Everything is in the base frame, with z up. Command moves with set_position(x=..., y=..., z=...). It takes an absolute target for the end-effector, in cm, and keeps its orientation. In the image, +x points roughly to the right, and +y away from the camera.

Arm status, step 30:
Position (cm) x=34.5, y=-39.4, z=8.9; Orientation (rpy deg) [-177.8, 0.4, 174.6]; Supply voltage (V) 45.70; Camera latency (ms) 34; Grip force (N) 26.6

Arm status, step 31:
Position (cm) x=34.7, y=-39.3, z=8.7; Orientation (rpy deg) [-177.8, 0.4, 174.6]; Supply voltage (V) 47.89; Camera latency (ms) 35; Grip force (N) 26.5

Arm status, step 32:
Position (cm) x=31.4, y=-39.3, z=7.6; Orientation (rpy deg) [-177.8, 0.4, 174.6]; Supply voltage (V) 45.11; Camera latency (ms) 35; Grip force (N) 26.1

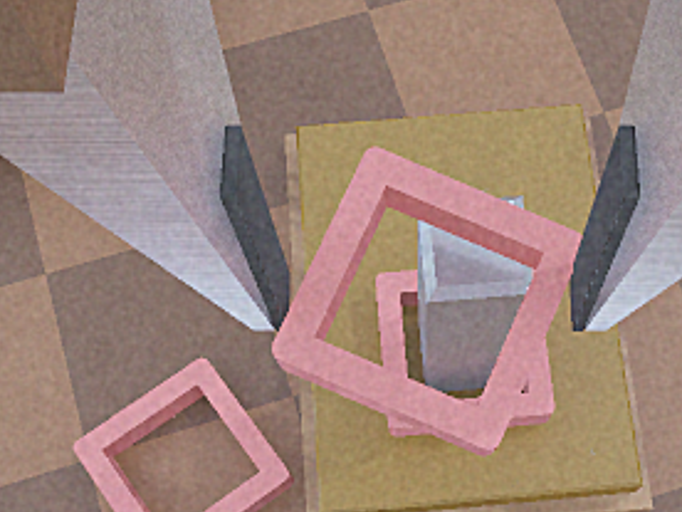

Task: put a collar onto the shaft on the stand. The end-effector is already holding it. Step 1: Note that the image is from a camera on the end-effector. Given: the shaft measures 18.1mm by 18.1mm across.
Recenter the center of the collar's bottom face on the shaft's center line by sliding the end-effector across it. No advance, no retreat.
set_position(x=32.3, y=-38.0, z=7.6)
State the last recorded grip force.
26.1 N
